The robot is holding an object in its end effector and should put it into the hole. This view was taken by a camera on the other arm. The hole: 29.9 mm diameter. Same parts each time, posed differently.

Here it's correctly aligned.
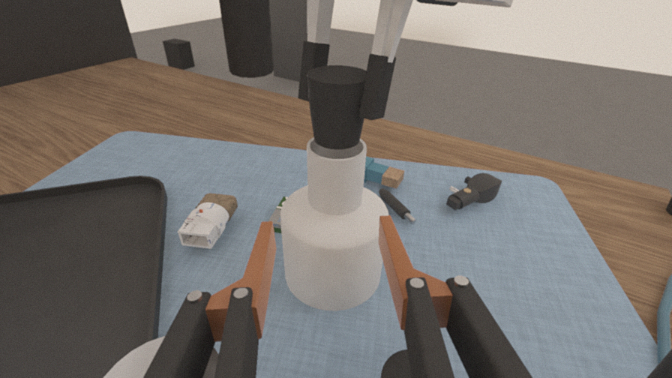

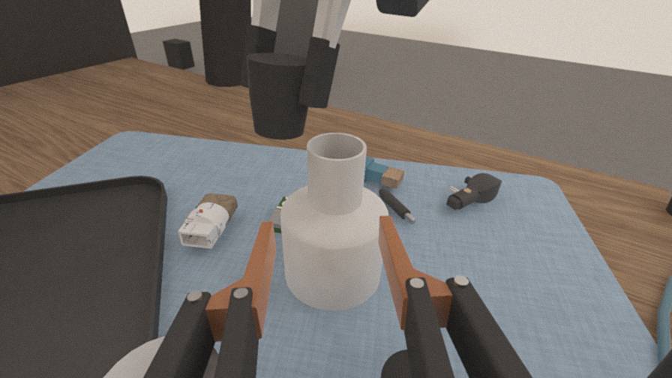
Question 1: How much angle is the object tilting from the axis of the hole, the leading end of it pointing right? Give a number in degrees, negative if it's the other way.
-5
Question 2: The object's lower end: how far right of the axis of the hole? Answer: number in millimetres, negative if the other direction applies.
-31
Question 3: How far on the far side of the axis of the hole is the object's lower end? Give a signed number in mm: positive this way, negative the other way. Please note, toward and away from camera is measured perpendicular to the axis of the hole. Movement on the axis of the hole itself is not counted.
-6
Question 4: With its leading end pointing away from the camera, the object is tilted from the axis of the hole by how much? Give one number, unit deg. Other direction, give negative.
-5
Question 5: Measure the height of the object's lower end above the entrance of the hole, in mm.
12 mm

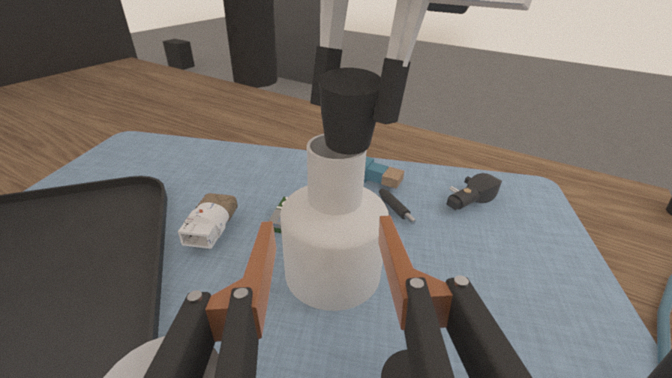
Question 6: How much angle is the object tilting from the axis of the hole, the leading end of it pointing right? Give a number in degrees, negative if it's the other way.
0
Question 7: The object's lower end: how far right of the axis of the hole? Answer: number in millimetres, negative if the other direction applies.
6
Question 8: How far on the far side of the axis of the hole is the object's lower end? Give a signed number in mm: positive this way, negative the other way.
0
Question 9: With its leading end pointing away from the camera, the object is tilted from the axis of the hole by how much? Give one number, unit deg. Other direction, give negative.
7
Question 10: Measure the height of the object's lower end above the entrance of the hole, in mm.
3 mm

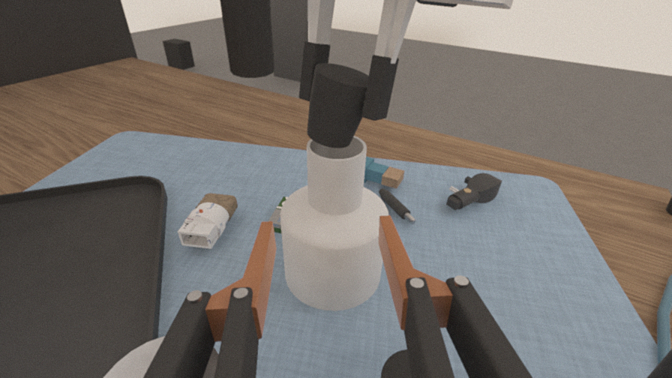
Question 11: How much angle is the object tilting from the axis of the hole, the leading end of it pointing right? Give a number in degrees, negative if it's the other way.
-13
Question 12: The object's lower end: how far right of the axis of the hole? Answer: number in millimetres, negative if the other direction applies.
-4
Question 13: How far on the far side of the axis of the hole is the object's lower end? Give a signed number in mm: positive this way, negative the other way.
3
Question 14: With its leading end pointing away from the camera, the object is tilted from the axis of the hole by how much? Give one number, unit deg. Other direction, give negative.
0
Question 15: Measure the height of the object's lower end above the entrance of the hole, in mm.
4 mm

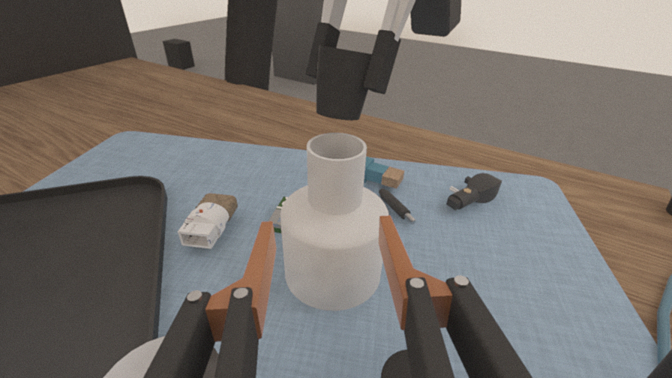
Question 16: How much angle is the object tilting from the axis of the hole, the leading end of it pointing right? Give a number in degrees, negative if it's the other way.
-7
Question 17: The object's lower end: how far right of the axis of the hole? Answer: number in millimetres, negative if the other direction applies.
0
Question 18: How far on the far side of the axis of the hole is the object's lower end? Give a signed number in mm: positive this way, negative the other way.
16
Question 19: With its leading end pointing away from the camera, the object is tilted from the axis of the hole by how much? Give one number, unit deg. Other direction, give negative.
-13
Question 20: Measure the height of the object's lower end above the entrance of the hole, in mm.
11 mm

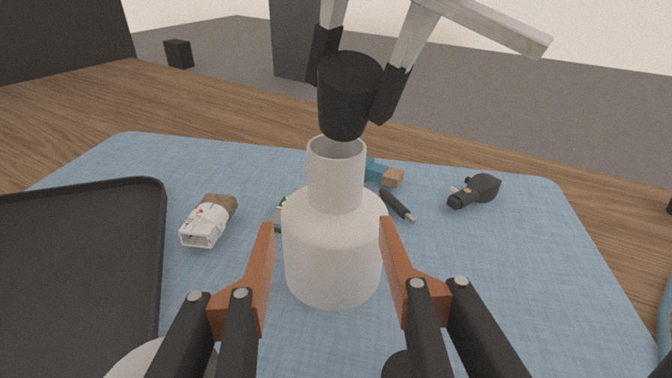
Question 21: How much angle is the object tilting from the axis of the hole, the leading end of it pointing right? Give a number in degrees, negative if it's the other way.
-6
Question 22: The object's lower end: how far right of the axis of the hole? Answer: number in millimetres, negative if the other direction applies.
2
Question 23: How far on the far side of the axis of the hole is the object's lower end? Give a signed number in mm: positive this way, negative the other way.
3
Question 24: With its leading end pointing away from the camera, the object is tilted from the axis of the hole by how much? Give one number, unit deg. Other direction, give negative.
21
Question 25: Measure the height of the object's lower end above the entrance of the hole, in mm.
11 mm

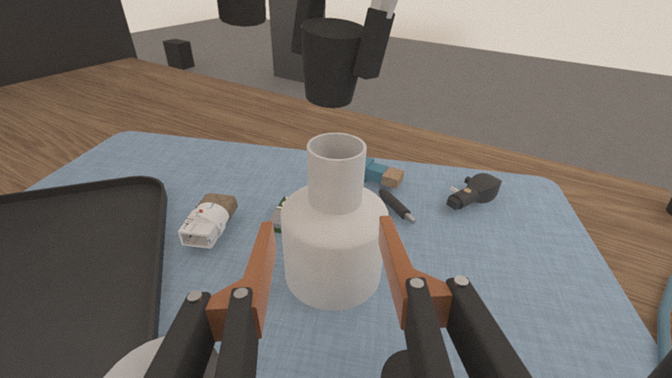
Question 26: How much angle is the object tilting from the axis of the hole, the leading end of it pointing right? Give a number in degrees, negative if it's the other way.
-4
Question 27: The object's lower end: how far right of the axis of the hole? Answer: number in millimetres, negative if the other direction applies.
-5
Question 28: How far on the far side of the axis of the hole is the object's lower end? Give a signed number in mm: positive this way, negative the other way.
8
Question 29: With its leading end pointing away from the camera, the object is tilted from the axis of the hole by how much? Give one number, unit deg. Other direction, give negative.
6
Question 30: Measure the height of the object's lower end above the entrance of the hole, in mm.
25 mm

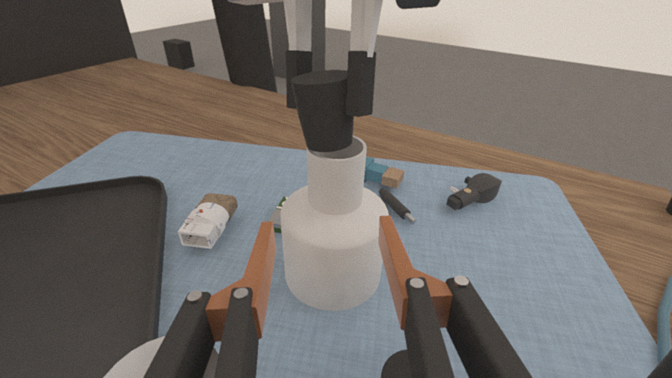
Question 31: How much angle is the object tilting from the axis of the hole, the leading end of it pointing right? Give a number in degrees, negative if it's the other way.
7
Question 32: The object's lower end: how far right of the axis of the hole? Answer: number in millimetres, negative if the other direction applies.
-4
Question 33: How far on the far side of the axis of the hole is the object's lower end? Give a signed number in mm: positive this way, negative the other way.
-3
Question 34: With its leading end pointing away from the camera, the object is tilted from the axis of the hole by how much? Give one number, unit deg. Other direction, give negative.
-5
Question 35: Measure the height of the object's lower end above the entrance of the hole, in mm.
3 mm
